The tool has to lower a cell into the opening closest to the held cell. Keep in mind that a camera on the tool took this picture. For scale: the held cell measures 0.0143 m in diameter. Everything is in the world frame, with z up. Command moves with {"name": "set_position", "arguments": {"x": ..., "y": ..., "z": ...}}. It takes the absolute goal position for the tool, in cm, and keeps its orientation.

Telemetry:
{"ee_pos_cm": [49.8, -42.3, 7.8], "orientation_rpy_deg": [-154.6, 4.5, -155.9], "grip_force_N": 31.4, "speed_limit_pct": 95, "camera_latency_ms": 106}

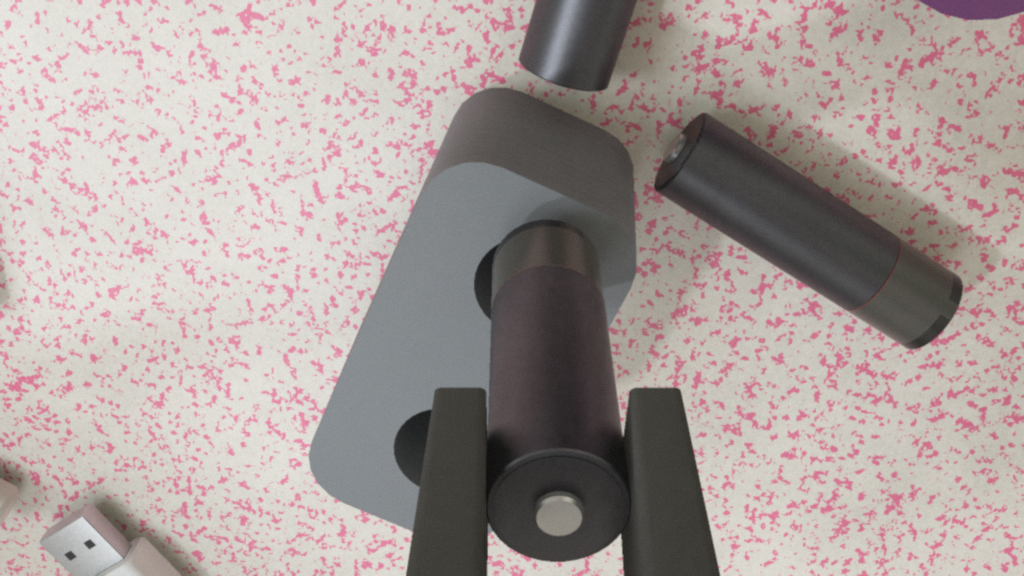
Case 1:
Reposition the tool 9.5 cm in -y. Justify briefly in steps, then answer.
Now at [49.8, -42.3, 7.8]
Move by [0.0, -9.5, 0.0]
x: 49.8 + 0.0 = 49.8
y: -42.3 - 9.5 = -51.8
z: 7.8 + 0.0 = 7.8
Answer: {"name": "set_position", "arguments": {"x": 49.8, "y": -51.8, "z": 7.8}}
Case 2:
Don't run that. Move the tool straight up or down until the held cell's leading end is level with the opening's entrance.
{"name": "set_position", "arguments": {"x": 49.8, "y": -42.3, "z": 7.5}}
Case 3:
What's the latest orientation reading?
[-154.6, 4.5, -155.9]
